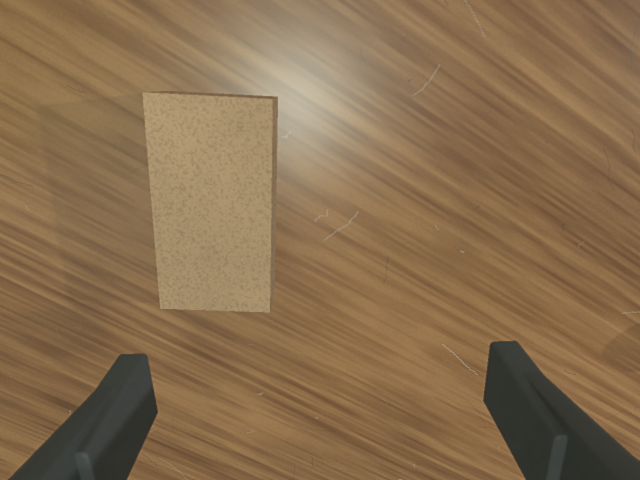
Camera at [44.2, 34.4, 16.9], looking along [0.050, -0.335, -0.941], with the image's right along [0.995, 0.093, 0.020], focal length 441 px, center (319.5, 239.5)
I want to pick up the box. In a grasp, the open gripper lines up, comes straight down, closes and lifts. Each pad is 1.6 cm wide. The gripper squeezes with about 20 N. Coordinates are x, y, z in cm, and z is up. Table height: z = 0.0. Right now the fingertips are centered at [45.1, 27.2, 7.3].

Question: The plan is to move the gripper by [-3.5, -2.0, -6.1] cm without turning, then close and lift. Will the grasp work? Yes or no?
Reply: No

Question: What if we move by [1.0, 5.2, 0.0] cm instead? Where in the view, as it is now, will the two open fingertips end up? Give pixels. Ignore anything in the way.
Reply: [193, 193] and [581, 181]
